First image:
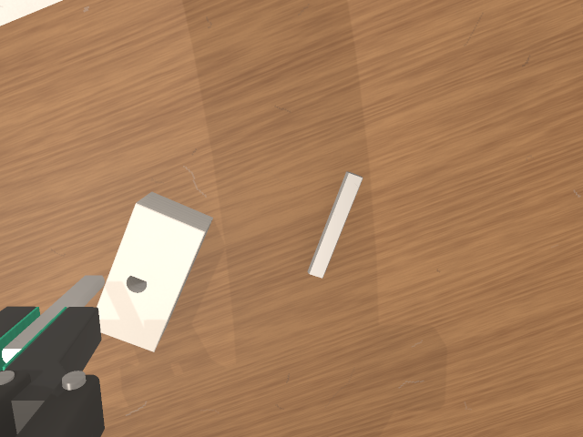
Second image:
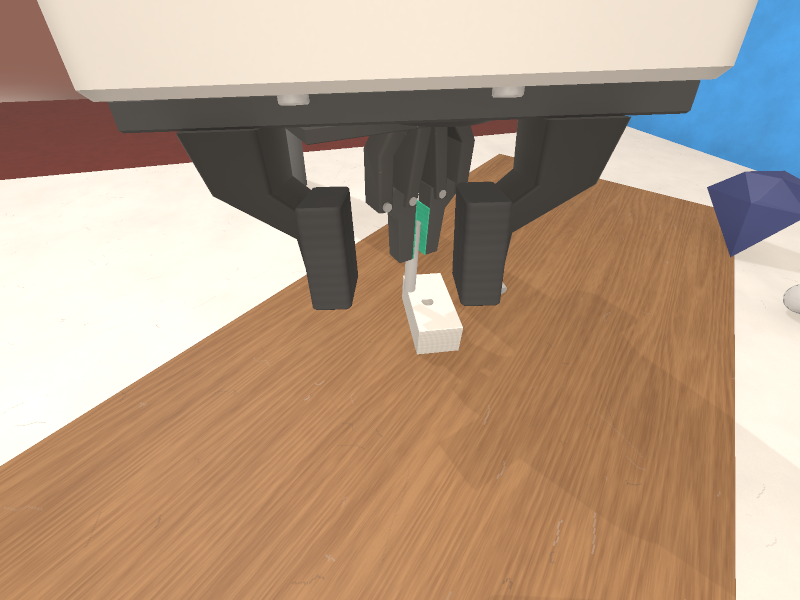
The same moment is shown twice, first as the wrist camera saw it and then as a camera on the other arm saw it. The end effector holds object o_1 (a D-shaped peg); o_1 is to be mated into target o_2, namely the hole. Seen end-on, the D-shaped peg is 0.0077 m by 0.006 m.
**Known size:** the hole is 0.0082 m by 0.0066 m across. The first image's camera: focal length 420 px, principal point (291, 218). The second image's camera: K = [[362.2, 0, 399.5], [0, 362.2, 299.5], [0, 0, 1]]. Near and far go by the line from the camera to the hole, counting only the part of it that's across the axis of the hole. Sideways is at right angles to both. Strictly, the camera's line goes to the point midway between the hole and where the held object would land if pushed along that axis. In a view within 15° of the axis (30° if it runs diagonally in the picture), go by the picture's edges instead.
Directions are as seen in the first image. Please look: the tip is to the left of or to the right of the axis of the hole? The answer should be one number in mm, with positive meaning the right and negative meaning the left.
-12.7

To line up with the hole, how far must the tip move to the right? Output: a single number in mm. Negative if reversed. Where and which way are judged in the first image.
12.7

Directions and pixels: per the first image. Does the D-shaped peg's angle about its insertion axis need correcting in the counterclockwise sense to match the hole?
No.
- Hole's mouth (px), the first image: (136, 283)
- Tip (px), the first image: (94, 280)
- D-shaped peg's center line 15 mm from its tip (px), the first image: (75, 298)
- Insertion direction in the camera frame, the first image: [-0.03, -0.26, 0.96]
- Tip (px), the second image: (409, 288)
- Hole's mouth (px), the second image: (427, 301)
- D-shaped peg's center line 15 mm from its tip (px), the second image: (410, 270)
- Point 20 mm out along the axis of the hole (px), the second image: (430, 278)
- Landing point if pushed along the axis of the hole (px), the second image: (408, 302)
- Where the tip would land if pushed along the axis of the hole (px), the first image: (106, 269)
